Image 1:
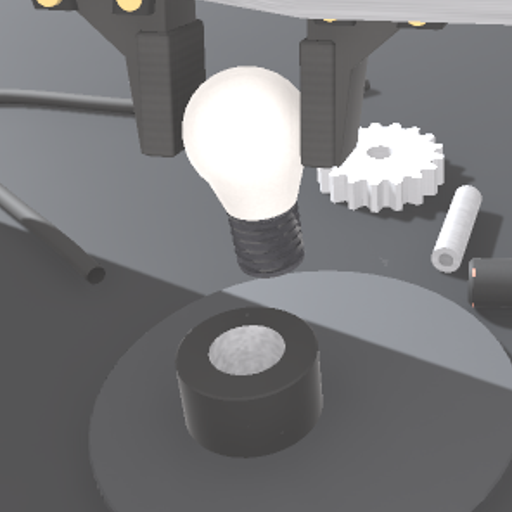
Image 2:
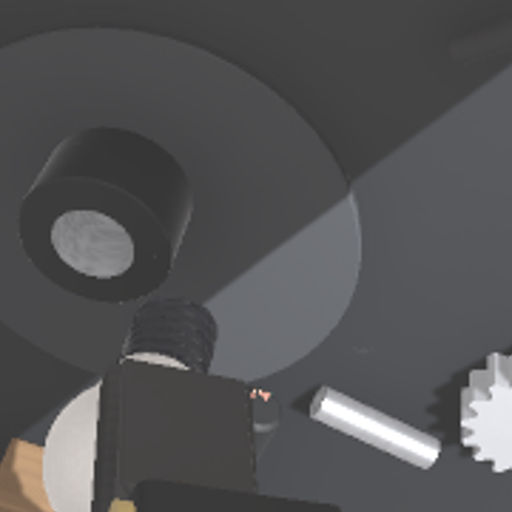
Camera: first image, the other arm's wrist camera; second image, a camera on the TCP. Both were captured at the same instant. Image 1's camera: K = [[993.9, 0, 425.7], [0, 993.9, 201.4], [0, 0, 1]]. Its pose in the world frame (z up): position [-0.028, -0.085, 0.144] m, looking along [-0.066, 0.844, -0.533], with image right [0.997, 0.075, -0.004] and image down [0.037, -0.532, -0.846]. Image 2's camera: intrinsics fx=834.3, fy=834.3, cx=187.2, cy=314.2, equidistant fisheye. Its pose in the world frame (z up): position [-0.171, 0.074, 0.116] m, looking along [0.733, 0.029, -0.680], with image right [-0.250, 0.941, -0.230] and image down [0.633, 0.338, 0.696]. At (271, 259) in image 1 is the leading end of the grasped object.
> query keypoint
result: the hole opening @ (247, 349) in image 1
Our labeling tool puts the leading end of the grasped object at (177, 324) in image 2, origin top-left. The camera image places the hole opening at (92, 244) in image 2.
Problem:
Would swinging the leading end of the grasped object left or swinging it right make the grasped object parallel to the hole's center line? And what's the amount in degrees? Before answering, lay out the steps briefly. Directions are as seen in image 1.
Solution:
Leading end at (271, 259)
30 mm back along its center line: (248, 128)
If it were straight, that would be at (257, 128)
The difference has a component of 9.7 px left
At about 5.43 px/mm, that's 9.7 / 5.43 = 1.8 mm
Its tail end leans asin(1.8 / 30) = 3° that way, so its leading end points right
Answer: Left, 3°

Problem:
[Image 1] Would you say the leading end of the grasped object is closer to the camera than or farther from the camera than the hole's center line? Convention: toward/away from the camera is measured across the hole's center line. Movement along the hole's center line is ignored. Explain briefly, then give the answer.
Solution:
Image 1: leading end at (271, 259), hole at (247, 349)
Image 2: leading end at (177, 324), hole at (92, 244)
Let g be the gap along the axis, d the offset away from image 1's camera, and s the offset to the right in image 1
s ≈ 6.8 mm
In image 1 it looks 17.1 mm out along the axis: 0.77 g + 0.64 d - 0.01 s = 17.1
In image 2 it looks 17.8 mm across the axis (right is positive): 0.91 d + 0.42 s = 17.8
Solving: g = 8.6 mm, d = 16.4 mm
Answer: Farther
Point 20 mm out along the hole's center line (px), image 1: (236, 265)
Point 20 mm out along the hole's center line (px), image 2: (51, 329)
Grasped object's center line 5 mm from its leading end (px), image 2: (170, 346)
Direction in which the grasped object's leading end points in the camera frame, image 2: [0.21, -0.66, 0.73]
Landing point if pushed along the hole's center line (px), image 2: (189, 288)
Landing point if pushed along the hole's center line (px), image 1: (275, 293)

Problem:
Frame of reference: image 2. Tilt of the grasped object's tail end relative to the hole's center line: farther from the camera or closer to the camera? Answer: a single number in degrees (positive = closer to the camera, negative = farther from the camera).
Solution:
+4
